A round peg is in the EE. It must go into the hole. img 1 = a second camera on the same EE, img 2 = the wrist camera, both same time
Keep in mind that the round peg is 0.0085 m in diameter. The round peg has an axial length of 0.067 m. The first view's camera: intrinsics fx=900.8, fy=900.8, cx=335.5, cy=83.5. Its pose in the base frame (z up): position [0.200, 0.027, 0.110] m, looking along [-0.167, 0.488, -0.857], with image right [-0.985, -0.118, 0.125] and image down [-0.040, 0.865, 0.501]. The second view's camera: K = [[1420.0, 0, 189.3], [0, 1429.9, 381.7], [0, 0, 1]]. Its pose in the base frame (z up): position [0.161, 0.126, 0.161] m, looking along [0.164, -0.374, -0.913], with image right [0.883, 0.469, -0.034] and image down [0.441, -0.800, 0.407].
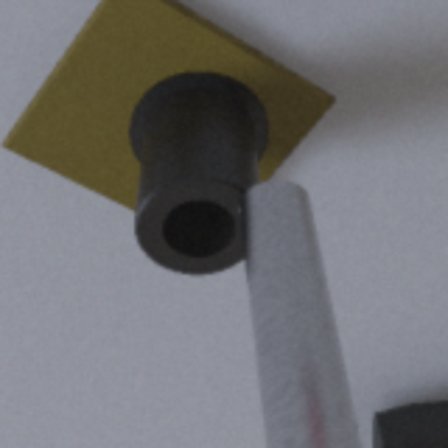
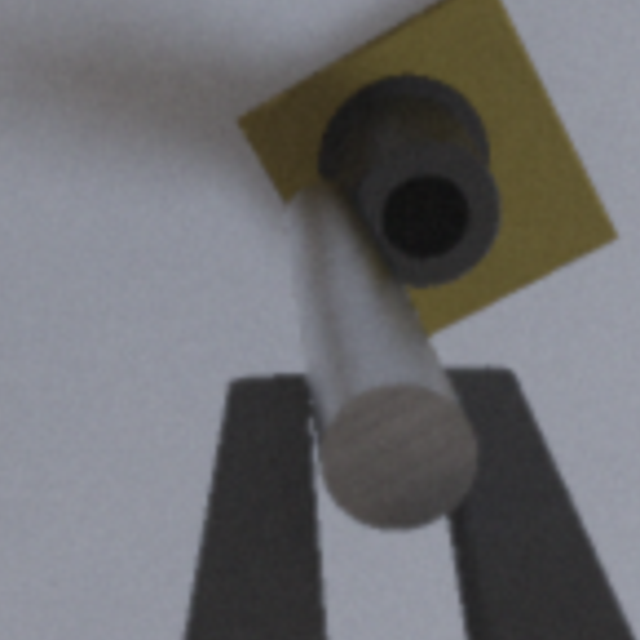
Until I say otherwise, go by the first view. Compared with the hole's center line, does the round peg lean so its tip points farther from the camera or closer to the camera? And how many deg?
closer, 6°
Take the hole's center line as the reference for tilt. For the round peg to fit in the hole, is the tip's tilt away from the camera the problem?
No
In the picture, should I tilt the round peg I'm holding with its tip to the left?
No
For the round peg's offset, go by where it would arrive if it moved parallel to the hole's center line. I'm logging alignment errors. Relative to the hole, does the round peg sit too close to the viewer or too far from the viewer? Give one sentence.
It sits too close to the viewer.
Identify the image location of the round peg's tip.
x=274, y=207
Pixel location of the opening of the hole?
x=199, y=229
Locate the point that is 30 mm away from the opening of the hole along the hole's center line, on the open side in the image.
x=197, y=439
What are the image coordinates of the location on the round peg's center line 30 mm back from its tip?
x=312, y=437
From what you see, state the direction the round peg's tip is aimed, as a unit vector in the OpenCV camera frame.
[-0.17, -0.59, 0.79]
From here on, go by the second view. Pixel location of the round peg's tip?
x=327, y=223
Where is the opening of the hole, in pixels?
x=425, y=217
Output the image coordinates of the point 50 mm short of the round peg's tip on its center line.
x=371, y=369
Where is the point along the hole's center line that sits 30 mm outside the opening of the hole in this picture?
x=469, y=330
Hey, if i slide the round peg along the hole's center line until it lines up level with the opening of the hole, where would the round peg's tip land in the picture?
x=326, y=218
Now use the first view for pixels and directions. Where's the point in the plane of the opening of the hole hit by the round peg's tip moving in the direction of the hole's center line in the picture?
x=273, y=198
